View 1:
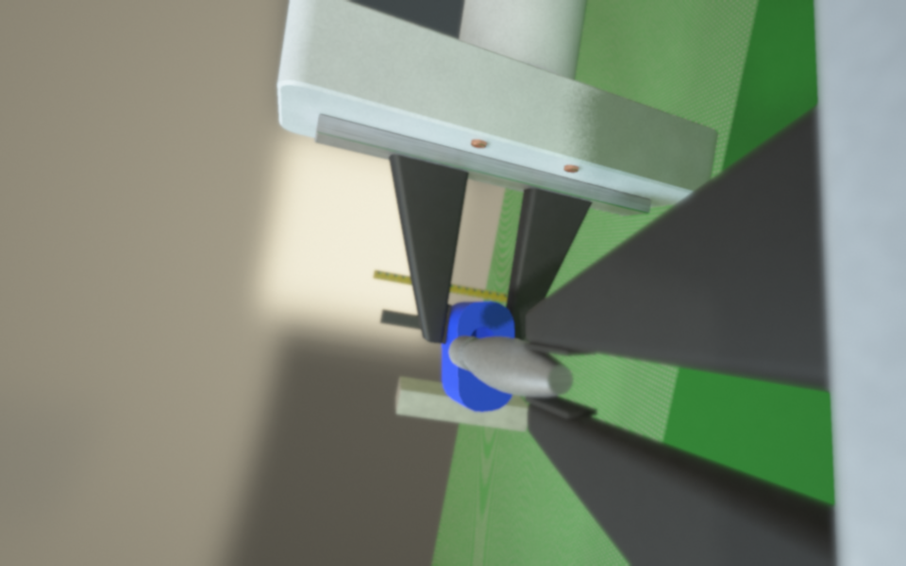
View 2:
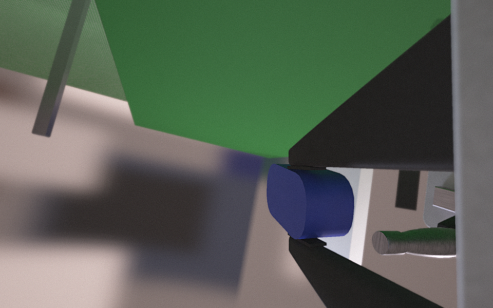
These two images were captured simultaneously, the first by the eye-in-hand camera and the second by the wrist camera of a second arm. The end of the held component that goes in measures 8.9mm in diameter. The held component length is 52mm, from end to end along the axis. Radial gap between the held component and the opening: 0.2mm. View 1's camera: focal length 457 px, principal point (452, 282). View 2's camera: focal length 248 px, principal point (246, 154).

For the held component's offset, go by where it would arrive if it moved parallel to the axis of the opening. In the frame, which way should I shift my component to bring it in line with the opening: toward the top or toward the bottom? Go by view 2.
top
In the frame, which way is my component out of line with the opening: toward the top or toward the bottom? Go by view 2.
bottom
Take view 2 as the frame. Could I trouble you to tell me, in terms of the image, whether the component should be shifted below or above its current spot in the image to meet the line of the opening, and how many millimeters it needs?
Above, 14.5 mm
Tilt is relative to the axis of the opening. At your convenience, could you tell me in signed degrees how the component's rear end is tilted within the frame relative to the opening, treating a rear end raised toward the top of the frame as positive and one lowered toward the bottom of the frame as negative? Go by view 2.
-3°
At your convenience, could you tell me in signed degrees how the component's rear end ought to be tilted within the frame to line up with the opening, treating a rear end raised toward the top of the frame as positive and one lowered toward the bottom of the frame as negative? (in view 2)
+3°
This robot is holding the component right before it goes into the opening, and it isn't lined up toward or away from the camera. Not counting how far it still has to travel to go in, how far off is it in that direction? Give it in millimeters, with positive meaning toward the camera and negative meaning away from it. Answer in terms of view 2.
-6.7 mm
